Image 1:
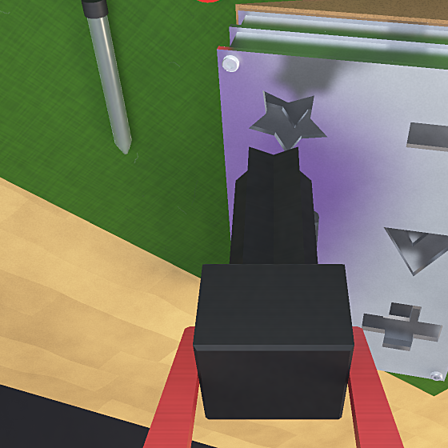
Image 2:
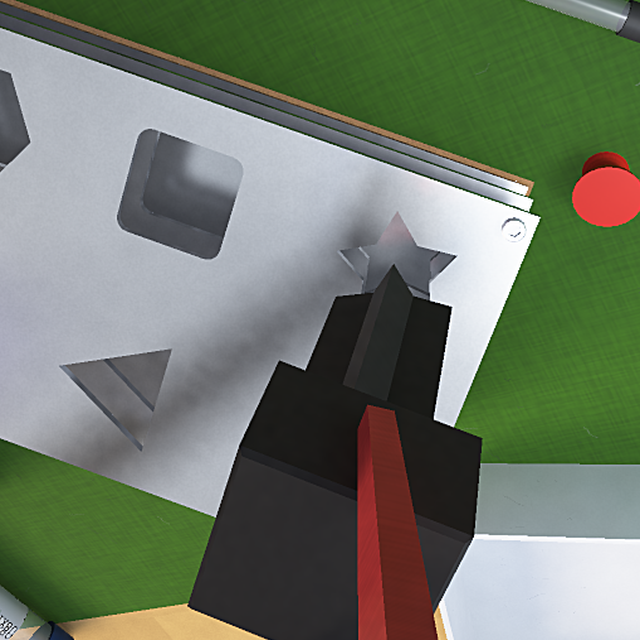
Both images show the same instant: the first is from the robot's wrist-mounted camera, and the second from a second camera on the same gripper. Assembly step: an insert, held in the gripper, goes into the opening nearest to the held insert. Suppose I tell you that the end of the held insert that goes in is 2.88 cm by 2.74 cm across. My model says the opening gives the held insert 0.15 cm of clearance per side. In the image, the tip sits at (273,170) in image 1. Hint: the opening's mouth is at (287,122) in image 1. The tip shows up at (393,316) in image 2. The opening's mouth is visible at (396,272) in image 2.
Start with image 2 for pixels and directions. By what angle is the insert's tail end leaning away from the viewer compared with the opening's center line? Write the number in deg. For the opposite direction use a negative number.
10
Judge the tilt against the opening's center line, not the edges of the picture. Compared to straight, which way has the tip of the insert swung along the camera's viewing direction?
Toward the camera
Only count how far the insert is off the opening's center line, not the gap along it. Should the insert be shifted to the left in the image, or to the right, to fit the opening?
It should be shifted to the left.
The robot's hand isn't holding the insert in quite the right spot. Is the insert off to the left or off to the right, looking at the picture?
It's off to the right.
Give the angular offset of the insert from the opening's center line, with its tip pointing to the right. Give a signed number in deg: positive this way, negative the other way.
4
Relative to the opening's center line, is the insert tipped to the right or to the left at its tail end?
Left
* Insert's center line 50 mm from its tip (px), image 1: (273,282)
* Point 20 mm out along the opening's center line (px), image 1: (279,151)
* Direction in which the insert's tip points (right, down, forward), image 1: [0.00, -0.64, 0.77]
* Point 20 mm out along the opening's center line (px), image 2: (391,296)
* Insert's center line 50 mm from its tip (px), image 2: (356,447)
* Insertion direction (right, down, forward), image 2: [0.12, -0.25, 0.96]
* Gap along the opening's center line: 32.9 mm
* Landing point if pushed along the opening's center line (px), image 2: (400,273)
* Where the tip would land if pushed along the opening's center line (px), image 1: (287,119)
